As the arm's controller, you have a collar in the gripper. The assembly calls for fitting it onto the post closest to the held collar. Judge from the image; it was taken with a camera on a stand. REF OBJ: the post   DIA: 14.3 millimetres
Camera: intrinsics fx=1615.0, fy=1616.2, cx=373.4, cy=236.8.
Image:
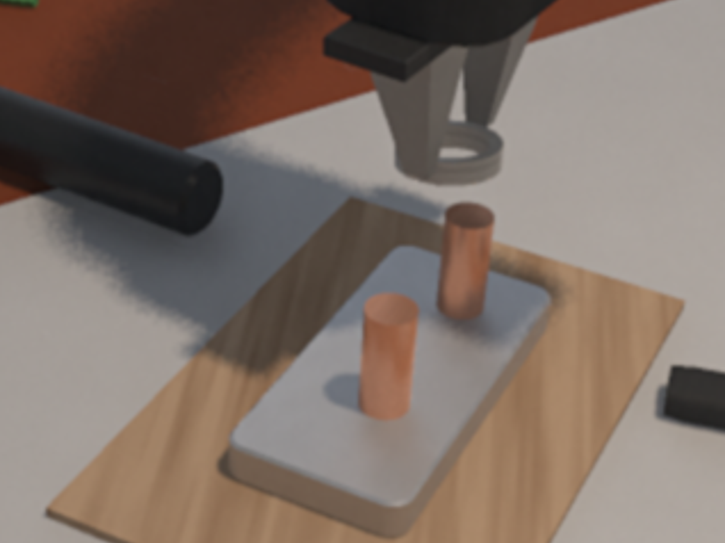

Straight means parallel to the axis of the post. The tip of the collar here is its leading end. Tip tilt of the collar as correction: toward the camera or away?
As correction, the tip should be tilted 7° away from the camera.
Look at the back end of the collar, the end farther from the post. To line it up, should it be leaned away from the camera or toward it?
Toward it
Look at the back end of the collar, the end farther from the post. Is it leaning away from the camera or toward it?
Away
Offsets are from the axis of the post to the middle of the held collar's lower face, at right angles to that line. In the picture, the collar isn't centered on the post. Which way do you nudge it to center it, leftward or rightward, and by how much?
Rightward, 7.7 mm
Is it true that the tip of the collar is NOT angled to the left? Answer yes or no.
yes
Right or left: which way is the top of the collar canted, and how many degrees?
Left, 3 degrees
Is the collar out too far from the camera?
Yes
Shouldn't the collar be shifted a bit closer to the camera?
Yes
